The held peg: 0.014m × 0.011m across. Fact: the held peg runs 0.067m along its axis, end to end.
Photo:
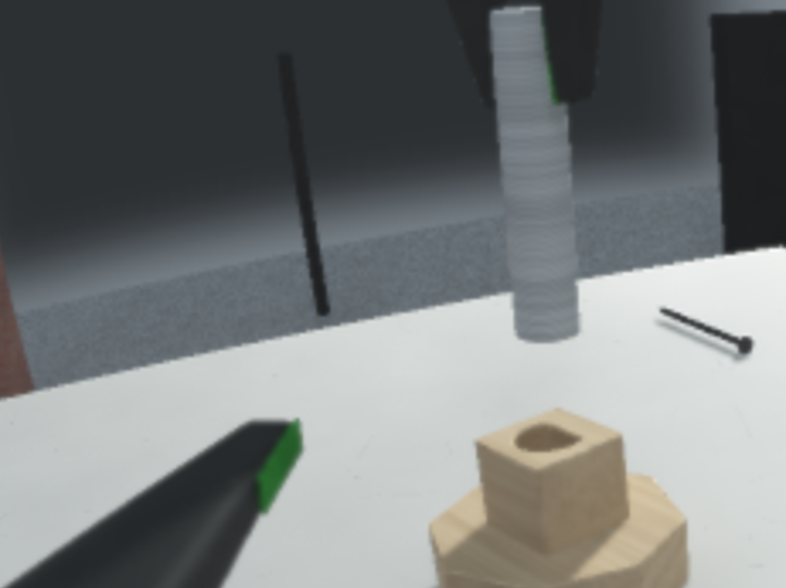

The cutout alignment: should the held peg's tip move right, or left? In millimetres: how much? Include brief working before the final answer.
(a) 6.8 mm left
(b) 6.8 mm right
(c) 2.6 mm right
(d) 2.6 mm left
Tip at (548, 331), cutout at (547, 436)
Gap along the axis ≈ 23.0 mm
Pushed straight in, it lands at (559, 432)
Its miss has a component of 12.0 px right
Scale that way ≈ 4.63 px/mm
Offset = 12.0 / 4.63 = 2.6 mm
Answer: d
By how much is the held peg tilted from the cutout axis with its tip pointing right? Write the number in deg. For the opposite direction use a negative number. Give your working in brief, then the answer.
Tip at (548, 331)
50 mm back along its center line: (531, 93)
If it were straight, that would be at (523, 92)
The difference has a component of 7.8 px right
At about 5.13 px/mm, that's 7.8 / 5.13 = 1.5 mm
Its upper end leans asin(1.5 / 50) = 2° that way, so its tip points left
Answer: -2
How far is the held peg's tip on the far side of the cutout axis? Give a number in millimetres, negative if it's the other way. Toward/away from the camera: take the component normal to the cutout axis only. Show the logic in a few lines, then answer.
Tip at (548, 331), cutout at (547, 436)
Gap along the axis ≈ 23.0 mm
Pushed straight in, it lands at (559, 432)
Its miss has a component of 2.9 px away from the camera
Scale that way ≈ 1.83 px/mm
Offset = 2.9 / 1.83 = 1.6 mm
Answer: 1.6
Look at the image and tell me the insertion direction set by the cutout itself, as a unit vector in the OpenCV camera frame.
[0.08, 0.91, 0.41]
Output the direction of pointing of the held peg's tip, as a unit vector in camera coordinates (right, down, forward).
[0.04, 0.89, 0.45]
